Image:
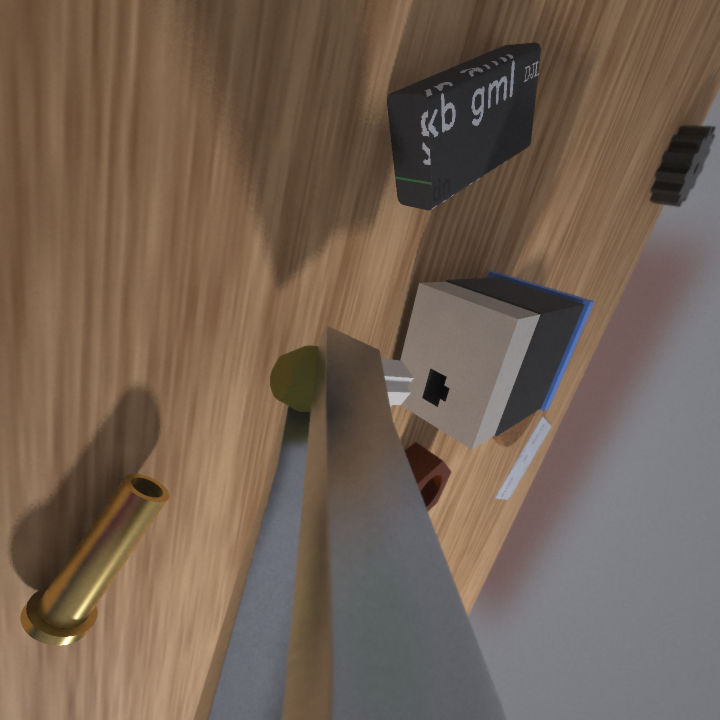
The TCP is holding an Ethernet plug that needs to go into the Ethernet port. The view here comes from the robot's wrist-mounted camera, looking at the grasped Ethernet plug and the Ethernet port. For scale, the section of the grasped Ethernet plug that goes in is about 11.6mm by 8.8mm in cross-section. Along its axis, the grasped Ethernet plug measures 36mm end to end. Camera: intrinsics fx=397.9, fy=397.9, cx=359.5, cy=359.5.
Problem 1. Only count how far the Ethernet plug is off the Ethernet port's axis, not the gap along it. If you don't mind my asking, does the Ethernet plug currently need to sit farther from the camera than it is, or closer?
farther
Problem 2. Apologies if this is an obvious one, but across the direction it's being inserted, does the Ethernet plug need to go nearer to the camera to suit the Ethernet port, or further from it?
further
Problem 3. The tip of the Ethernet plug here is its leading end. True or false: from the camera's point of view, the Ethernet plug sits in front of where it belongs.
True
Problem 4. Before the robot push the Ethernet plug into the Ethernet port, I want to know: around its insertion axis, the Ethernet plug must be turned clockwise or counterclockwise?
Counterclockwise
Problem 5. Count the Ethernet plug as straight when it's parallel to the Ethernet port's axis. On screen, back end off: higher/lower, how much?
Higher, 15°
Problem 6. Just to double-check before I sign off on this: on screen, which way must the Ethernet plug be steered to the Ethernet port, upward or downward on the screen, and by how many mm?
Downward, 4.8 mm
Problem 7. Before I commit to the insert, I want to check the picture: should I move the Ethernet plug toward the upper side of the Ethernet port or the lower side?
Move it toward the lower side in the picture.
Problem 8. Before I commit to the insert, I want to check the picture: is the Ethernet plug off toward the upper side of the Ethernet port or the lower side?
It's off toward the upper side in the picture.
